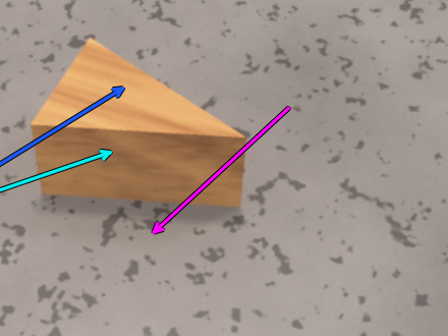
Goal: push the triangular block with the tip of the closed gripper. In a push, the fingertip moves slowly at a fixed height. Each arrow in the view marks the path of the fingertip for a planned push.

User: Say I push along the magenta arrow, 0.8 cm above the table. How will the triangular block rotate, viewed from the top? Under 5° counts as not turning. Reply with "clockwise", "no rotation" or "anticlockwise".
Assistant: clockwise
